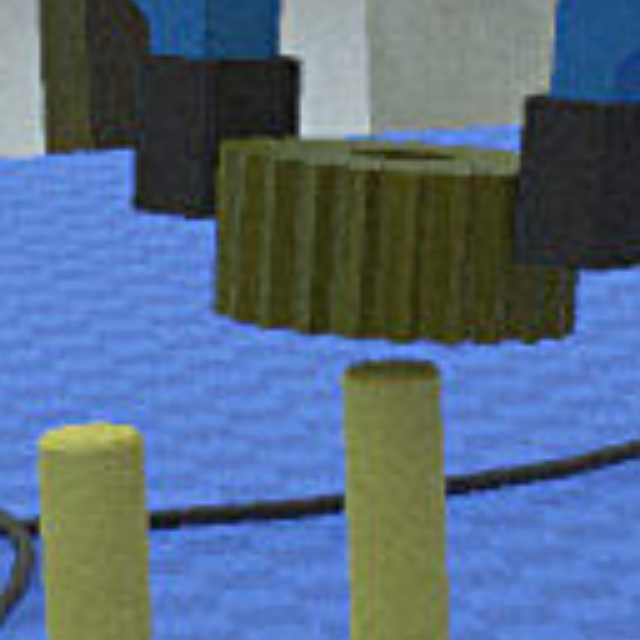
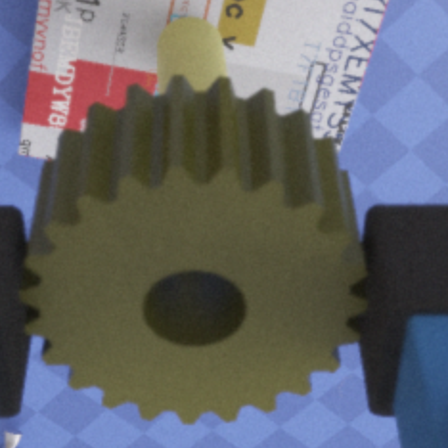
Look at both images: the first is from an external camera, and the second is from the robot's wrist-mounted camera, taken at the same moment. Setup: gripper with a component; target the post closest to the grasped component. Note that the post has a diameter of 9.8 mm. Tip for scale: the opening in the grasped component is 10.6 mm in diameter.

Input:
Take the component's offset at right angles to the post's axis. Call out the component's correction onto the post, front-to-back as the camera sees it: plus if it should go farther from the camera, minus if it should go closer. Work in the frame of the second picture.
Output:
+1.2 mm

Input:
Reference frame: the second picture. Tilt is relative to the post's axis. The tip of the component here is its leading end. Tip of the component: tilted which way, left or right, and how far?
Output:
3° to the right

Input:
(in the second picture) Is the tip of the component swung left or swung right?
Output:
It's swung right.

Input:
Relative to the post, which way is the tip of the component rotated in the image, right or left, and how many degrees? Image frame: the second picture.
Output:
Right, 3 degrees

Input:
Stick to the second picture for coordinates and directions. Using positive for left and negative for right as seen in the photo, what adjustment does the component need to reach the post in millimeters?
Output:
-1.2 mm

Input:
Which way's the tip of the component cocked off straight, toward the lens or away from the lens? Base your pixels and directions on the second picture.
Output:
Toward

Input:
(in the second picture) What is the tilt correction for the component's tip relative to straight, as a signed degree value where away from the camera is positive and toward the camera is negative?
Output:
+6°

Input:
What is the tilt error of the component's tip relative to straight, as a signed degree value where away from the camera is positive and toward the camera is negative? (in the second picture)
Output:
-6°
